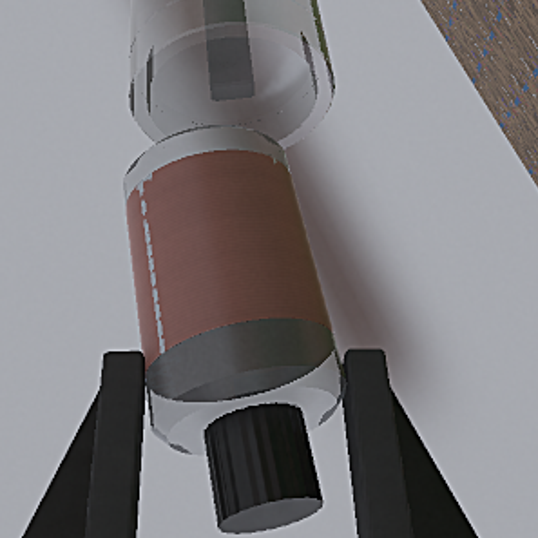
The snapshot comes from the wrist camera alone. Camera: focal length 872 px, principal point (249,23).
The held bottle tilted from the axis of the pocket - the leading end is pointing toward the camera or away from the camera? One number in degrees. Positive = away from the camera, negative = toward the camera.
-5
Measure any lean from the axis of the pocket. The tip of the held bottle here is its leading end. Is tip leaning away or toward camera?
toward
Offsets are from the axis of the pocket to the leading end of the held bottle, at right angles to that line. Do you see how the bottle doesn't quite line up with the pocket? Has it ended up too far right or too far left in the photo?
It's ended up too far left.
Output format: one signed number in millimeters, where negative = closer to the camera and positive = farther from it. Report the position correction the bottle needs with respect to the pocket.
-8.5
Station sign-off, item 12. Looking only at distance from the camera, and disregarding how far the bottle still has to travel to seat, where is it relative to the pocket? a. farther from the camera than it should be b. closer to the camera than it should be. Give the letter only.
a
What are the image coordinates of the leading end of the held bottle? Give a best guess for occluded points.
(204,167)
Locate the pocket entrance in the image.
(232,98)
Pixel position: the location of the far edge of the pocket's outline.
(236,152)
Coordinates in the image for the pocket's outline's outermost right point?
(317,91)
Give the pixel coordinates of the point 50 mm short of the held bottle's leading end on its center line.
(262,473)
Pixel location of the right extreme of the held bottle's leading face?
(273,155)
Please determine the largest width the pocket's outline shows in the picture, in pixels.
171 px
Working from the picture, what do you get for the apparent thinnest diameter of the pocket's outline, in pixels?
115 px
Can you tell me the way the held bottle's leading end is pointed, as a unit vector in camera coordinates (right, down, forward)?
[-0.19, -0.72, 0.66]
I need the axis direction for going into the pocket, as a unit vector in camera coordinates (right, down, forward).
[-0.09, -0.68, 0.73]
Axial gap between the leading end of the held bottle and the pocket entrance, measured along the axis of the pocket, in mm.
7.7 mm
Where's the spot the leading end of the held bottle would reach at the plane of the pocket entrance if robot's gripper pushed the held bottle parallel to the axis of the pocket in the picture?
(202,133)
